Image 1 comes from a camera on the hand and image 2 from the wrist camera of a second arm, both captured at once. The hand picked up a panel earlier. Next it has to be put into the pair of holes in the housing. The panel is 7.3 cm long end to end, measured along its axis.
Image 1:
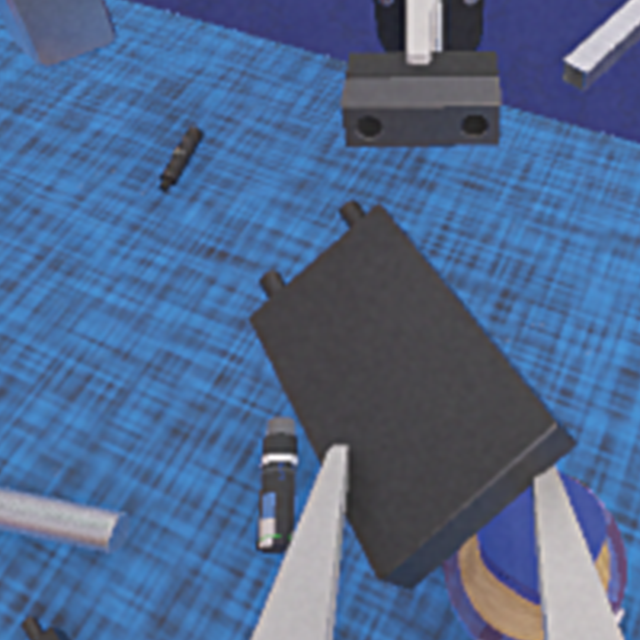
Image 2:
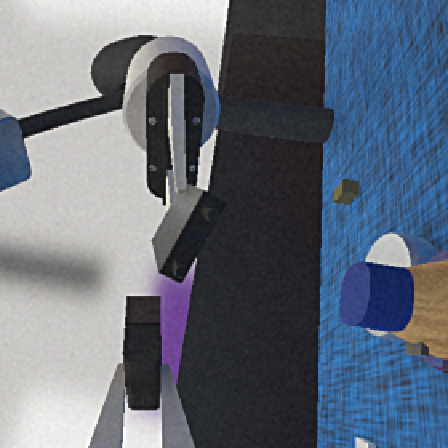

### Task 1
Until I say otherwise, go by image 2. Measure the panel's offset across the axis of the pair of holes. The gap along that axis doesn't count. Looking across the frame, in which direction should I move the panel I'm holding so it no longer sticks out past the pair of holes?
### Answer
To the left.
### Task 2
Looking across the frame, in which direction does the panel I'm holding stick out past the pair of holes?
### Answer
To the right.
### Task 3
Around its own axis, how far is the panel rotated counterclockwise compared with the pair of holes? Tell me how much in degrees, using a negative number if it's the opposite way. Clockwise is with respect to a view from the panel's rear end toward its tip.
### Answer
28.6
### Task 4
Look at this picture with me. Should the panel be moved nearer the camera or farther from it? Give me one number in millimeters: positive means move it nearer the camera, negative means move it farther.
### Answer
-23.9 mm
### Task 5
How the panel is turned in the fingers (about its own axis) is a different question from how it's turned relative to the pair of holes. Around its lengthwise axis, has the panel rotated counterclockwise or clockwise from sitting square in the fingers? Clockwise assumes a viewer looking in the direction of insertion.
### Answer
counterclockwise
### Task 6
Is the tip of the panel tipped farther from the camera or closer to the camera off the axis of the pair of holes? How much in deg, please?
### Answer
29.1° closer
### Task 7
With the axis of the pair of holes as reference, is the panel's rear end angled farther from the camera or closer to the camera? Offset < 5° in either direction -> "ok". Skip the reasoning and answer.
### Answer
farther
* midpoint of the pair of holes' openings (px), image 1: (421, 127)
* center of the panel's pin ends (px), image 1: (309, 243)
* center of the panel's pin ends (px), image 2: (196, 244)
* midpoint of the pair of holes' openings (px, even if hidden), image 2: (144, 326)
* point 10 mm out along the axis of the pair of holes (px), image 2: (144, 304)
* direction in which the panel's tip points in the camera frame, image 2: [0.03, 0.22, -0.97]
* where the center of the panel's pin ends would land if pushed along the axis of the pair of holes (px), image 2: (201, 279)
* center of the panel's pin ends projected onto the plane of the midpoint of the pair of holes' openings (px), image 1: (318, 193)
